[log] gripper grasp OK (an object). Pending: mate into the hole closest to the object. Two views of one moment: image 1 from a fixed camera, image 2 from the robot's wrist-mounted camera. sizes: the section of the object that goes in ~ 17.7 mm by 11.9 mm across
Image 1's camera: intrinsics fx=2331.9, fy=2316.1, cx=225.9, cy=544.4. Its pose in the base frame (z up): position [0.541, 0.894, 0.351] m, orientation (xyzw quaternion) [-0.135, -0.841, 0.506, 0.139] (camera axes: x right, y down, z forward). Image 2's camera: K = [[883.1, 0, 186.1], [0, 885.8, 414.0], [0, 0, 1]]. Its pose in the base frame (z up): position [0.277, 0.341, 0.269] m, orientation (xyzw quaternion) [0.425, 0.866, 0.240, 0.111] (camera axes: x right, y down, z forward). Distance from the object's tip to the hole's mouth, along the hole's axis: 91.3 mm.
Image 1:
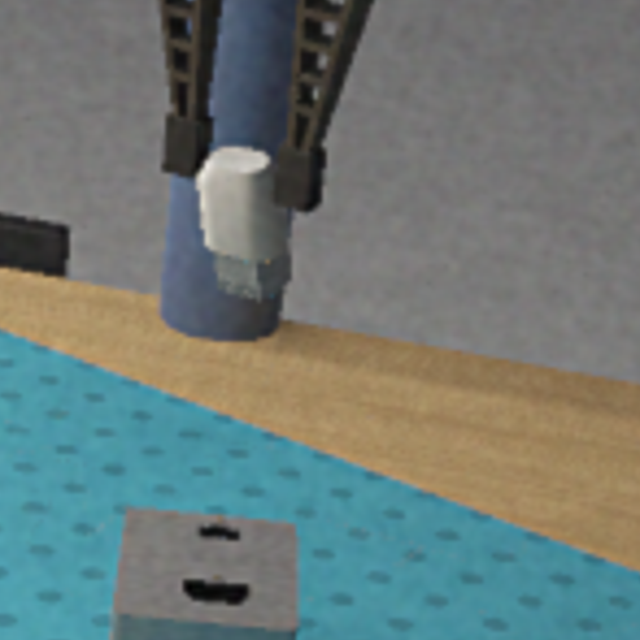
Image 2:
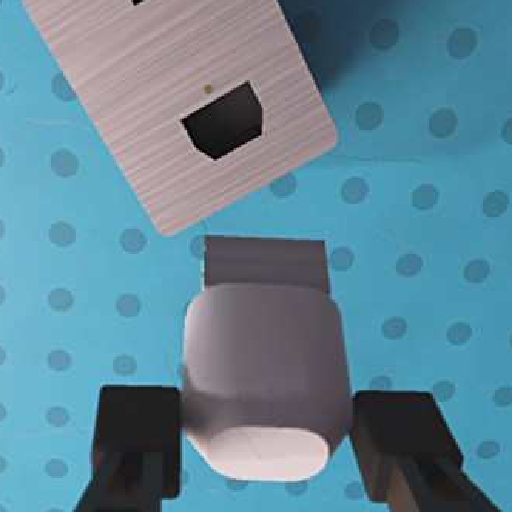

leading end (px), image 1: (251, 283)
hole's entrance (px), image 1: (216, 592)
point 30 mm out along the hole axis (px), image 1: (227, 494)
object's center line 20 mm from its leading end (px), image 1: (244, 217)
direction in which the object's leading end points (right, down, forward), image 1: [0.09, 0.76, 0.64]
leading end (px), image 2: (261, 268)
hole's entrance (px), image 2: (226, 124)
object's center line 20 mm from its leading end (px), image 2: (264, 360)
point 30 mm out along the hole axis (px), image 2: (233, 157)
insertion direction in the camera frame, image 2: [-0.01, -0.51, 0.86]
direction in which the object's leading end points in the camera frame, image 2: [0.04, -0.74, 0.68]
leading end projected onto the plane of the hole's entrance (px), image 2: (229, 128)
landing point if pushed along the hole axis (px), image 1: (216, 594)
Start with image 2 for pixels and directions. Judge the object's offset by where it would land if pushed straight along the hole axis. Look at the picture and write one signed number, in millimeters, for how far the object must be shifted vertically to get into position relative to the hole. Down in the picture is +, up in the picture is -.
-0.9 mm
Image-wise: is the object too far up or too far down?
Too far down
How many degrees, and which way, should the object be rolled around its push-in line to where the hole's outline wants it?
31.0° counterclockwise.
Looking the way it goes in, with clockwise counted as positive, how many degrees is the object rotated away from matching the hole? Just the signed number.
+31.0
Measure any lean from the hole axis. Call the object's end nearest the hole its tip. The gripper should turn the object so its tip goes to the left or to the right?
So the tip goes to the left.
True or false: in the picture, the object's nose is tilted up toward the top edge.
True
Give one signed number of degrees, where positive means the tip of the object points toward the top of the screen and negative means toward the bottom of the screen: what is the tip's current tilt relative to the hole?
16.7
